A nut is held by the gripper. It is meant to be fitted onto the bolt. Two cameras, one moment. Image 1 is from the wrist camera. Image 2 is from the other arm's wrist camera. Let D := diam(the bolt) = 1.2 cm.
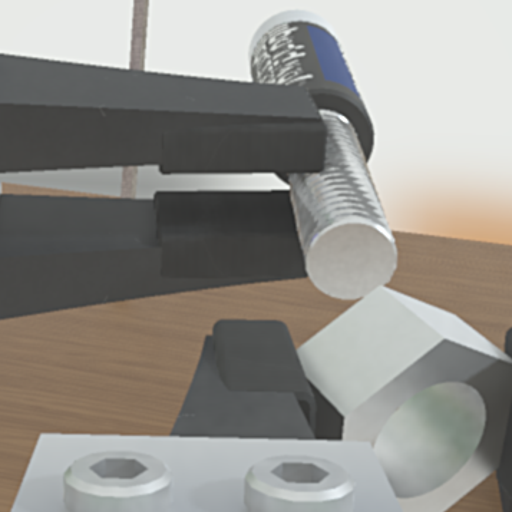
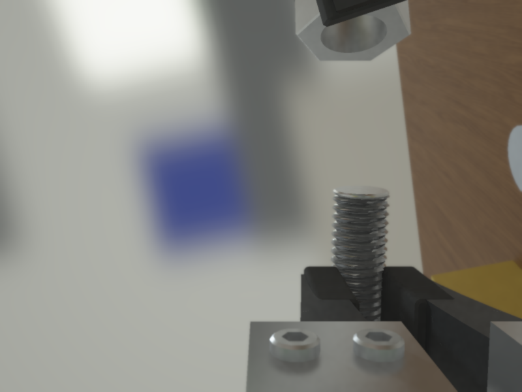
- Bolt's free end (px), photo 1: [351, 261]
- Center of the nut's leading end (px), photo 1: [366, 381]
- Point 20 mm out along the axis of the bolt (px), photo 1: [376, 349]
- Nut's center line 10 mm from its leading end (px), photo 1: [428, 440]
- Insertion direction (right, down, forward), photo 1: [0.02, -0.43, 0.90]
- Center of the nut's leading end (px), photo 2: [353, 35]
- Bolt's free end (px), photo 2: [360, 189]
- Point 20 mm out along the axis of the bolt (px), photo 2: [364, 91]
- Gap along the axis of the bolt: 30.6 mm
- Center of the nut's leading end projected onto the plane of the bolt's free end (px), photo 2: [348, 192]
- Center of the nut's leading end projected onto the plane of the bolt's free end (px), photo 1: [330, 238]
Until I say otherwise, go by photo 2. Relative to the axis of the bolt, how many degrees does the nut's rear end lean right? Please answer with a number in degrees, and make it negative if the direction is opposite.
-5
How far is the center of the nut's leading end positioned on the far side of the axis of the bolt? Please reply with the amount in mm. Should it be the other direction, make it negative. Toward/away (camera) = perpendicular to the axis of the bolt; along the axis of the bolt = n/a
-3.4
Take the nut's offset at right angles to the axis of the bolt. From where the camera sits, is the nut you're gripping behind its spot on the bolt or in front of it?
In front
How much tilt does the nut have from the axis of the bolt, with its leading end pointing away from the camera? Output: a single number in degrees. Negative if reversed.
-25
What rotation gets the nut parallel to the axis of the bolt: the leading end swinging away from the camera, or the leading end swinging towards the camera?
Away
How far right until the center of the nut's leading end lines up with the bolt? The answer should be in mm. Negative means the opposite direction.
2.5
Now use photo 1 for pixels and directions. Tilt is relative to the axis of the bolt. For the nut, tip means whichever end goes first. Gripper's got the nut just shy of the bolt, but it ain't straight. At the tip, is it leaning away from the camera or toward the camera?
Toward
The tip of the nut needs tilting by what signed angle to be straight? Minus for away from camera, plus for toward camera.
-8°
